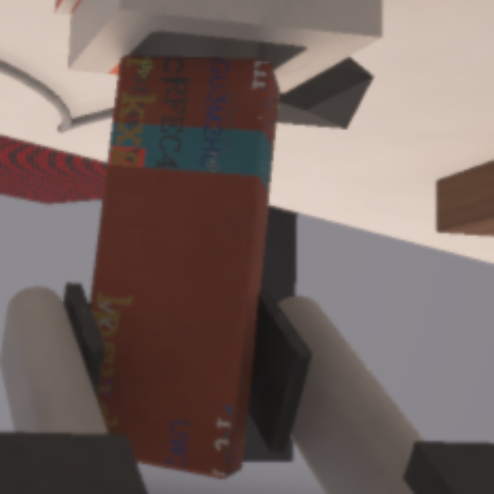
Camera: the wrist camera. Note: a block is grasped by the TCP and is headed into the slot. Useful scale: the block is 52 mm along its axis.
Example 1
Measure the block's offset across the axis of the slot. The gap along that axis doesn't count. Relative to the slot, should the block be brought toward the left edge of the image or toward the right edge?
It should be brought toward the right edge.

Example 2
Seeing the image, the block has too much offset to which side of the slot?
The left

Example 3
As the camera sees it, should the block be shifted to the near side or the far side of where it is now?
the near side

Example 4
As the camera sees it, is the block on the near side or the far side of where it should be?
the far side

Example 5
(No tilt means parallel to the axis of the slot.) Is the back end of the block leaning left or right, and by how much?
Left, 4.3°

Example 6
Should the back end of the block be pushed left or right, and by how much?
Right, 4.3°
